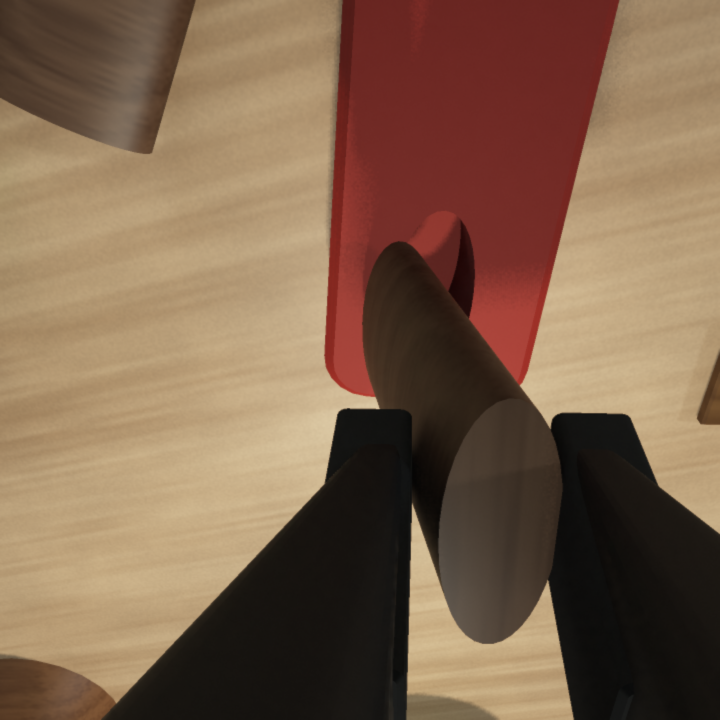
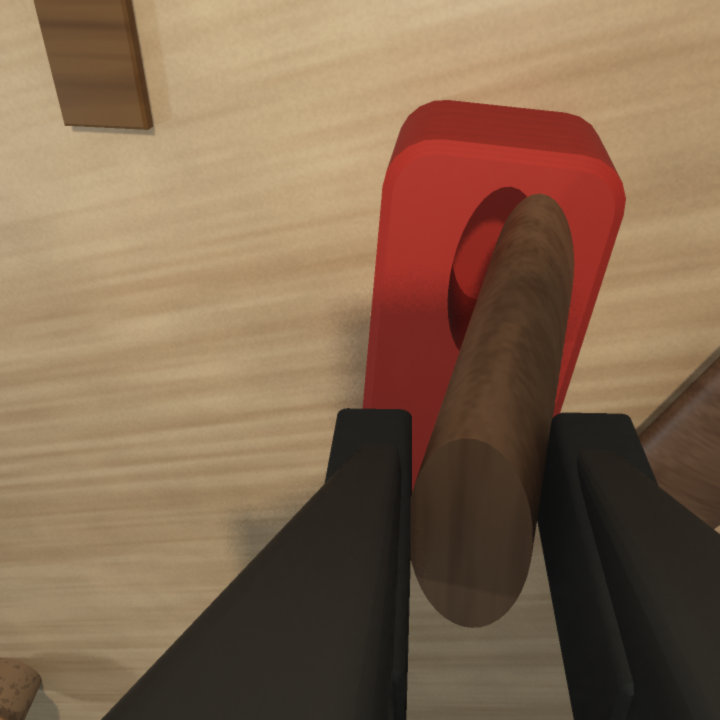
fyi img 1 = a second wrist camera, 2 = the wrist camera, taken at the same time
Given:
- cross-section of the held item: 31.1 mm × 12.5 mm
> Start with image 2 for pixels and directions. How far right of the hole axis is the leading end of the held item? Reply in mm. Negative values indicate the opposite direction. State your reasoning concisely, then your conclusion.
Tip at (529, 288), hole at (491, 281)
Gap along the axis ≈ 6.2 mm
Pushed straight in, it lands at (527, 269)
Its miss has a component of 36.7 px right
Scale that way ≈ 6.34 px/mm
Offset = 36.7 / 6.34 = 5.8 mm
Answer: 5.8
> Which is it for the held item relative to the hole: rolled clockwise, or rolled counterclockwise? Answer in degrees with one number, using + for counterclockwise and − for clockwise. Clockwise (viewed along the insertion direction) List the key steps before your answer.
Across its tip, its midline runs from (489, 283) to (571, 293)
Matched to the hole, that would run from (489, 279) to (570, 297)
So it's rolled about 6° counterclockwise
Answer: 6
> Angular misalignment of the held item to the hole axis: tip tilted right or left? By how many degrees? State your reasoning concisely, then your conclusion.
Tip at (529, 288)
30 mm back along its center line: (497, 422)
If it were straight, that would be at (545, 412)
The difference has a component of 49.3 px left
At about 8.71 px/mm, that's 49.3 / 8.71 = 5.7 mm
Its back end leans asin(5.7 / 30) = 11° that way, so its tip points right
Answer: right, 11°
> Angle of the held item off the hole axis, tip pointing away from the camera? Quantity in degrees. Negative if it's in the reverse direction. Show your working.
If it were straight, the held item would be seen about 29° from end-on
It's seen about 33° from end-on
Its back end leans 33 - 29 = 4° away from the camera, so its tip points towards the camera
Answer: -4
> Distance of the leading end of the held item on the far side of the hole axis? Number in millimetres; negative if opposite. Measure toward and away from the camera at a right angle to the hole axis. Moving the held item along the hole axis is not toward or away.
-1.4
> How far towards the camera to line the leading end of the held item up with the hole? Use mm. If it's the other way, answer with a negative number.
-1.4
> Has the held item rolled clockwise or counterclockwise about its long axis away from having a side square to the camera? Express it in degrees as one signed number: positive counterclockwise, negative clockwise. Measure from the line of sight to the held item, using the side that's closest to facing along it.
6
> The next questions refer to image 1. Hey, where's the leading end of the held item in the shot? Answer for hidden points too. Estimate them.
(400, 333)
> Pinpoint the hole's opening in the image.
(431, 302)
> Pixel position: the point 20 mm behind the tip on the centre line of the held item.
(430, 394)
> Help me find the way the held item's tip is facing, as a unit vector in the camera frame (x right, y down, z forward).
[-0.15, -0.45, 0.88]
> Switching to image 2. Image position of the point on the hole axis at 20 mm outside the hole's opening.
(493, 349)
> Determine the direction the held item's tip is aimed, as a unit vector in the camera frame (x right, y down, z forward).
[0.32, -0.62, 0.72]
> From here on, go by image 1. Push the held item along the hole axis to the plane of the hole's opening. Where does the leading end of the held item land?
(399, 315)
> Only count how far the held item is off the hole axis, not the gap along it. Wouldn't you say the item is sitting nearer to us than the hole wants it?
No
